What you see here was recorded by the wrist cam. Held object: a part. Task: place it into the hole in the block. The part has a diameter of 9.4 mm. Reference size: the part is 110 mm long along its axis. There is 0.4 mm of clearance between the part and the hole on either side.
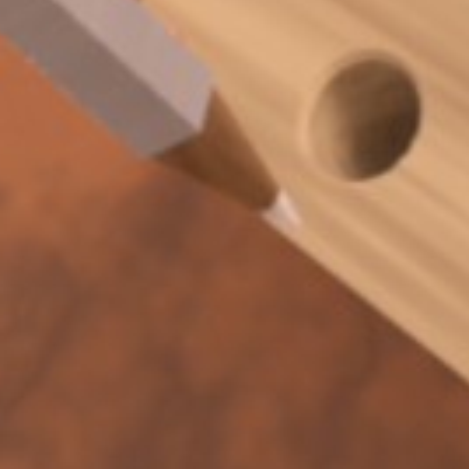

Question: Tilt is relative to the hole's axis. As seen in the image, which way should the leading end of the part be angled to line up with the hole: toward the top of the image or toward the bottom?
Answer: top

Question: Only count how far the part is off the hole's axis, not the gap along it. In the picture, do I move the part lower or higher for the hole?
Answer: Move it higher in the picture.

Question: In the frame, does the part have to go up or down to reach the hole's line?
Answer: It has to go up in the frame.

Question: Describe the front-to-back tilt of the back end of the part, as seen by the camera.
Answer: Leaning toward the camera

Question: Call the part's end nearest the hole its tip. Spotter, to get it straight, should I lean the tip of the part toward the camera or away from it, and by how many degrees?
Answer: Toward the camera, 2°

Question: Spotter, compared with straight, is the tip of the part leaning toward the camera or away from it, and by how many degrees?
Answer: Away from the camera, 2°
